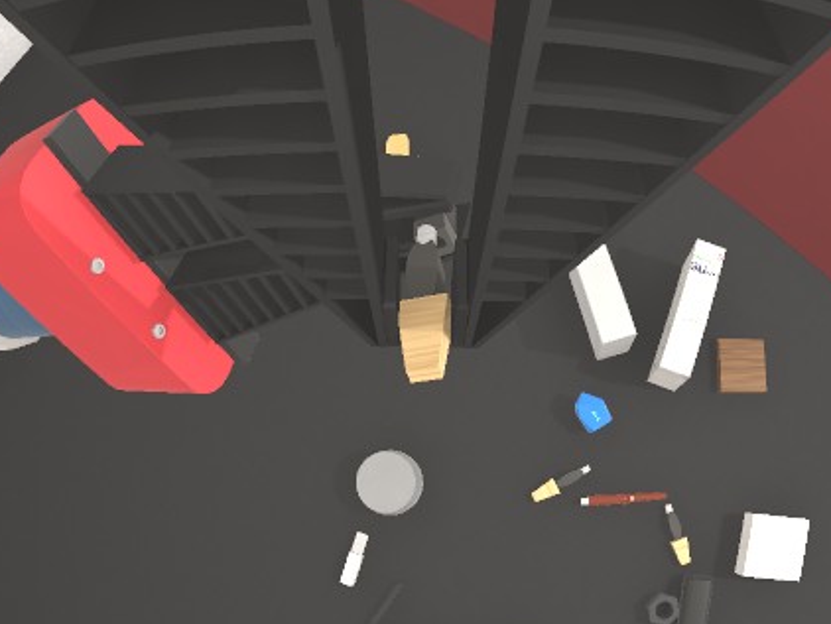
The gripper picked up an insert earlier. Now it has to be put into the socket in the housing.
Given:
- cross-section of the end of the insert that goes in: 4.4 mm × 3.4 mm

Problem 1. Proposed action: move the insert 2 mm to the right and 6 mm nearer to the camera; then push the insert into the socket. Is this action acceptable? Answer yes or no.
No. That move goes the wrong way. Twist the insert 9 degrees anticlockwise, as seen from its tail end. Move the insert 2 mm to the right and 6 mm further from the camera. Then guide it straight in.
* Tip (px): [426, 231]
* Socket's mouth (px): [435, 244]
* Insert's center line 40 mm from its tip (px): [424, 368]
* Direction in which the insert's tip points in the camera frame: [0.03, -0.77, 0.63]
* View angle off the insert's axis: 39 degrees
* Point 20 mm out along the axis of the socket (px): [435, 304]
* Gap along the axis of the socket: 2 mm
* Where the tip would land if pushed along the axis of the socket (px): [426, 226]
